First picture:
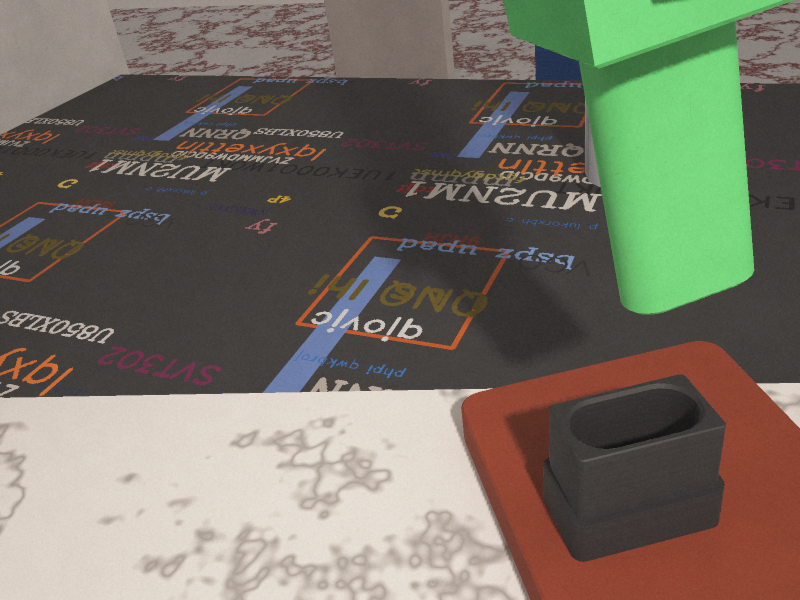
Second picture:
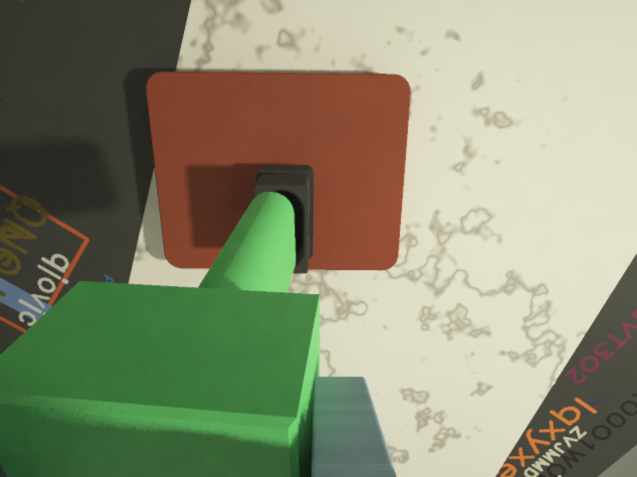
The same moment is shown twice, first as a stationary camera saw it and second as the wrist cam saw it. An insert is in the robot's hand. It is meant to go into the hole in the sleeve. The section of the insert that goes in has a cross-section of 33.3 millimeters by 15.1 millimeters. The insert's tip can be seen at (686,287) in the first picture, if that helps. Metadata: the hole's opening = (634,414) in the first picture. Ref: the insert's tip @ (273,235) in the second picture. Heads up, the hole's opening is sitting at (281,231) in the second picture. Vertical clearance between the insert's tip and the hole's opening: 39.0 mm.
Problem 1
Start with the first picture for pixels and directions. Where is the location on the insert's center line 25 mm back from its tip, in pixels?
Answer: (675,196)

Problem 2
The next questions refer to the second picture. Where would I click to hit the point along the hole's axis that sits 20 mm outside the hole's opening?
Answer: (277,246)

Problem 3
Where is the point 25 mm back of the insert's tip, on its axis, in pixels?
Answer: (257,273)

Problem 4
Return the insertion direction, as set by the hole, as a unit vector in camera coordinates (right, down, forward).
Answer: [0.00, -0.33, 0.94]

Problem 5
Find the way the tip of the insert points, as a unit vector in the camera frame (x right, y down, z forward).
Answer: [0.11, -0.46, 0.88]

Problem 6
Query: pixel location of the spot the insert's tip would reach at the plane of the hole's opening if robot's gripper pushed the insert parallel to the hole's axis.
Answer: (282,205)

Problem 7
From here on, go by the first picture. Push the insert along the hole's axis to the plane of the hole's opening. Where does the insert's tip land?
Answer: (675,406)

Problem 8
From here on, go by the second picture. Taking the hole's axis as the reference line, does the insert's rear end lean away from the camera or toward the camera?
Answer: away

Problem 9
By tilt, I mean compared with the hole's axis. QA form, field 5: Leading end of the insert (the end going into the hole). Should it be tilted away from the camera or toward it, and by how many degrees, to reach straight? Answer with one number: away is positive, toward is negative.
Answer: 10°

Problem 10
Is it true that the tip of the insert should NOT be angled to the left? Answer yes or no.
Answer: no

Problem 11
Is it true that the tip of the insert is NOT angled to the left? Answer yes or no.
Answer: yes

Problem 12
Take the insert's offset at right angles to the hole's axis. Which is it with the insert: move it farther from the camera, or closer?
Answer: Move it farther from the camera, 11 mm.

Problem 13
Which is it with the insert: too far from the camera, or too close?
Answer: Too close to the camera, 11 mm.
